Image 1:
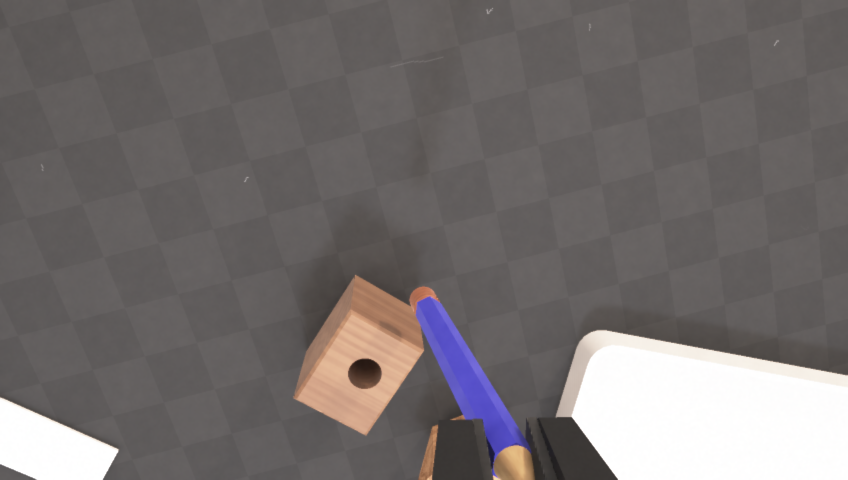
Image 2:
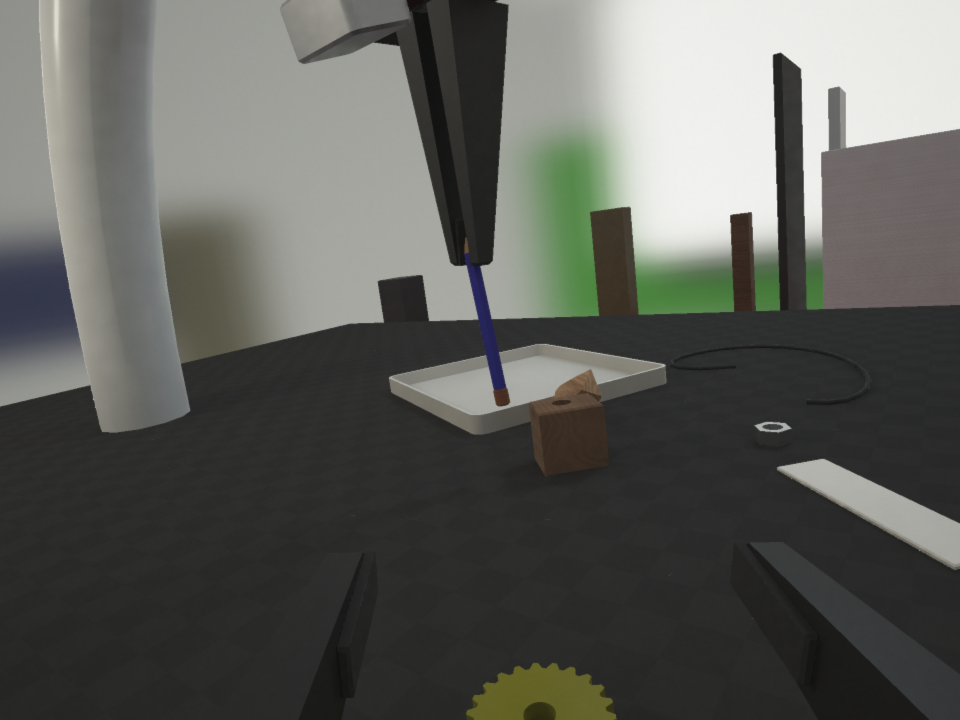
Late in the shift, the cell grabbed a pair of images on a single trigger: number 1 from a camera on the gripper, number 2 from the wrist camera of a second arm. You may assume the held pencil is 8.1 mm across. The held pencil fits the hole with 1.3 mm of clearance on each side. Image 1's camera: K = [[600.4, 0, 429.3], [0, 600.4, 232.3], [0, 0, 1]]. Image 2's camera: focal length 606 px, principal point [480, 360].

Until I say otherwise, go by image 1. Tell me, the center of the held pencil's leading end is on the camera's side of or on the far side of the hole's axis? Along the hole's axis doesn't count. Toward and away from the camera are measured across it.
camera's side

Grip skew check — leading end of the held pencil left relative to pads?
yes

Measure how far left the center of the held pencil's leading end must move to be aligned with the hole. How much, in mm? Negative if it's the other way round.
18.6

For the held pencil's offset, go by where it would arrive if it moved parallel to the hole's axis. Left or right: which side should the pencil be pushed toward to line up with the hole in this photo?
left

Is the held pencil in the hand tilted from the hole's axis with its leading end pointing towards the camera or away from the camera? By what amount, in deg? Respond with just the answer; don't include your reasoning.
away, 0.8 degrees

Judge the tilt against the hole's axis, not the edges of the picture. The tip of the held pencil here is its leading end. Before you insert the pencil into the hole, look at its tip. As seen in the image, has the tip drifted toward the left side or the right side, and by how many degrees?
The left side, 7.0 degrees

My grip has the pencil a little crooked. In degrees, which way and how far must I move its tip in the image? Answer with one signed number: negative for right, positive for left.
-7.0°

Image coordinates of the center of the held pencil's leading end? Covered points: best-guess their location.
[422, 298]

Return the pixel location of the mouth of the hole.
[364, 373]

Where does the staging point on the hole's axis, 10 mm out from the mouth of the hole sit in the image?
[363, 389]

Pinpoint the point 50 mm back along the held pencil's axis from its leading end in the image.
[462, 372]

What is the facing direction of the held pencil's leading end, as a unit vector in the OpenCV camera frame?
[-0.20, -0.23, 0.95]

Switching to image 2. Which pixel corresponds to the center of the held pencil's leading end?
[503, 405]

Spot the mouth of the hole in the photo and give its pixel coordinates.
[561, 402]

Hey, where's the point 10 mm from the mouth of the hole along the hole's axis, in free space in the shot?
[559, 385]

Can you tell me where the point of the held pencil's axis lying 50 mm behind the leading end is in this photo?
[484, 315]

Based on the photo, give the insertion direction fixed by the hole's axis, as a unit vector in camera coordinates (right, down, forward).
[0.12, 0.97, 0.19]

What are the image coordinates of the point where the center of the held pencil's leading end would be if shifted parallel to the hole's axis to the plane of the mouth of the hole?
[504, 410]

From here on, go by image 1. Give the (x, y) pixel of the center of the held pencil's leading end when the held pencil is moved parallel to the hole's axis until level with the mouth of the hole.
[421, 294]

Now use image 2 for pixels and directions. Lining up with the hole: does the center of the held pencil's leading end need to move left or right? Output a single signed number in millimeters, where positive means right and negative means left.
31.6
